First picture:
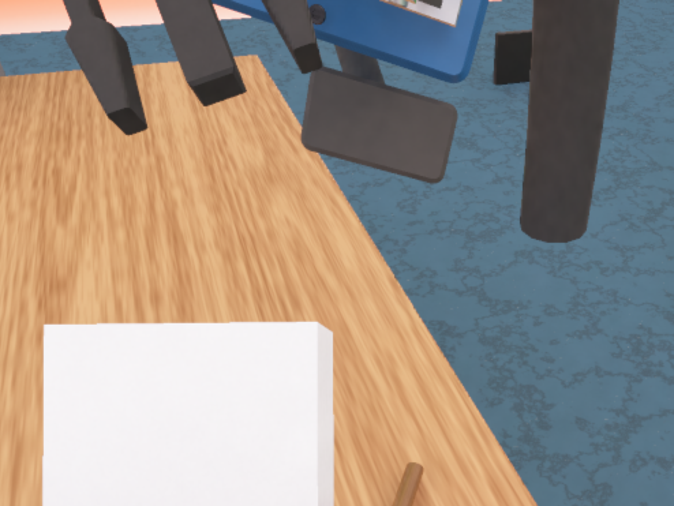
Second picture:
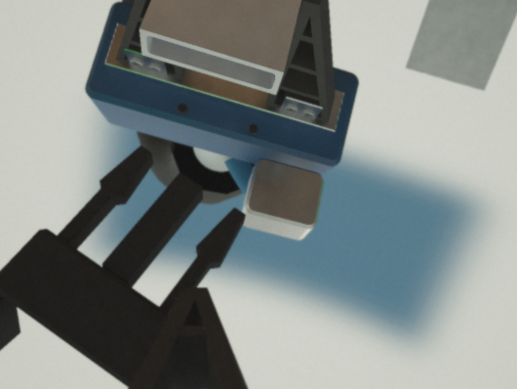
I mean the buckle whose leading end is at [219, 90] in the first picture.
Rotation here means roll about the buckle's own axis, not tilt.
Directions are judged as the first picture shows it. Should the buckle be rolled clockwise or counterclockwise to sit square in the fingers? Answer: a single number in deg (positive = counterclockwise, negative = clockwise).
-12
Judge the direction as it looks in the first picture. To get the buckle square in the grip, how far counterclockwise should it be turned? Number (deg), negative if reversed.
-12
